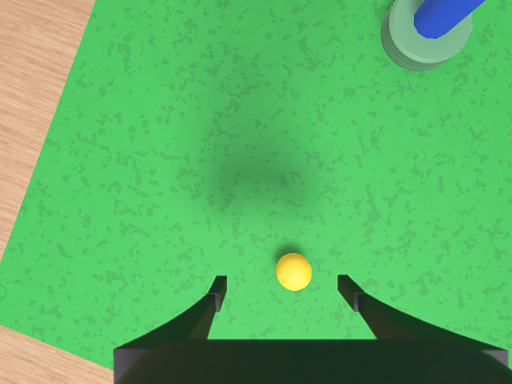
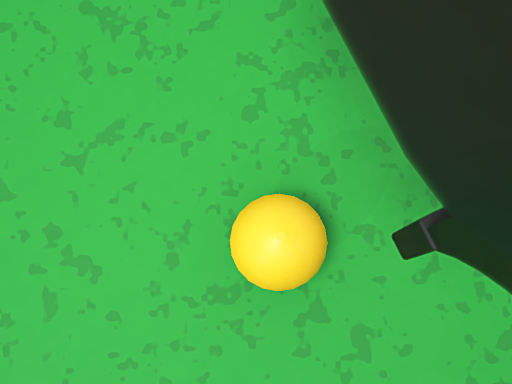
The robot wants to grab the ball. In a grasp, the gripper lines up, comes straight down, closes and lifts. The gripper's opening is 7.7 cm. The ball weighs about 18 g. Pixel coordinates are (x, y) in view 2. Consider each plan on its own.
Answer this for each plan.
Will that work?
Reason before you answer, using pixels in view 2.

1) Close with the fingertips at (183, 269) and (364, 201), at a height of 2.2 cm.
Way in: clear.
The fingers overlap it by 1.6 cm from their tips.
Width at the pads: 3.7 cm
Once gripped, the pads press on it about 10° from head-on.
Weight: about 18 g
Center of mass: (278, 242), 0.3 cm horizontally from the middle of where it's gripped
The pads can hold that.
Answer: Yes.

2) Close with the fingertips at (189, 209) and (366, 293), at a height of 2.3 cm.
Way in: clear.
The fingers overlap it by 1.6 cm from their tips.
Width at the pads: 3.7 cm
Once gripped, the pads press on it about 10° from head-on.
Weight: about 18 g
Center of mass: (278, 242), 0.4 cm horizontally from the middle of where it's gripped
The pads can hold that.
Answer: Yes.
